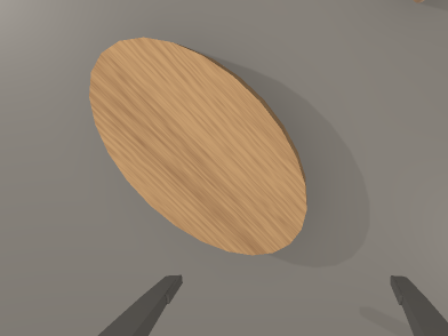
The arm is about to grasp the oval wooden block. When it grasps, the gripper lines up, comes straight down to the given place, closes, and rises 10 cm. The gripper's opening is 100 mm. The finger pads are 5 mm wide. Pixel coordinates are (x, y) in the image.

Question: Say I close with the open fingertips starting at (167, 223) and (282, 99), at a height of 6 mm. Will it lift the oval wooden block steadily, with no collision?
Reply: Yes
